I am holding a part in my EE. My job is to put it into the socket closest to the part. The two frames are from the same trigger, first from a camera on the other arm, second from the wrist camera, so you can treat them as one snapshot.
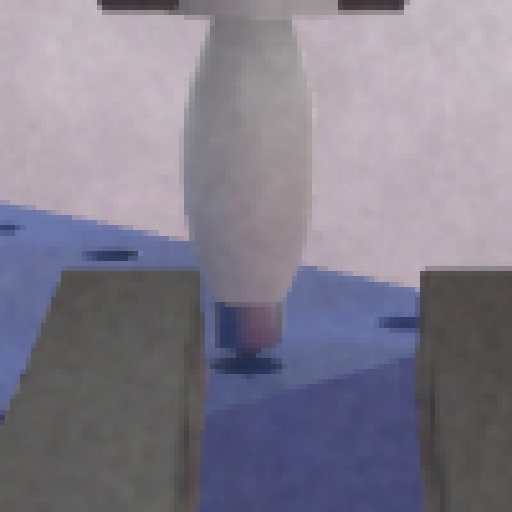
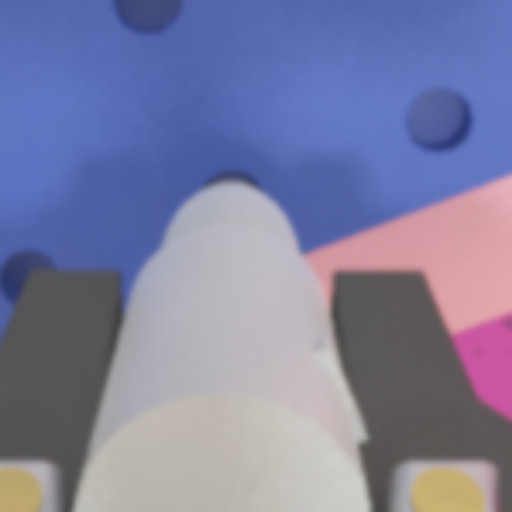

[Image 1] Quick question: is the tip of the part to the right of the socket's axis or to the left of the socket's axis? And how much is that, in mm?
0.0 mm
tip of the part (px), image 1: x=247, y=344
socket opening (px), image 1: x=247, y=364
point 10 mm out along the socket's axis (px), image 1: x=249, y=267
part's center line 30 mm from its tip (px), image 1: x=251, y=52
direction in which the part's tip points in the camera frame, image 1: [-0.01, 1.00, 0.06]
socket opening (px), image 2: x=231, y=202
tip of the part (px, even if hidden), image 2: x=231, y=207
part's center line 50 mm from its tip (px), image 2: x=225, y=408
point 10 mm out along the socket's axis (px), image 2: x=231, y=228
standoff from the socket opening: 2.0 mm
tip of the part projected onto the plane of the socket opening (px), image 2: x=231, y=202
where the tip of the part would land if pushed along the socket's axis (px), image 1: x=247, y=364
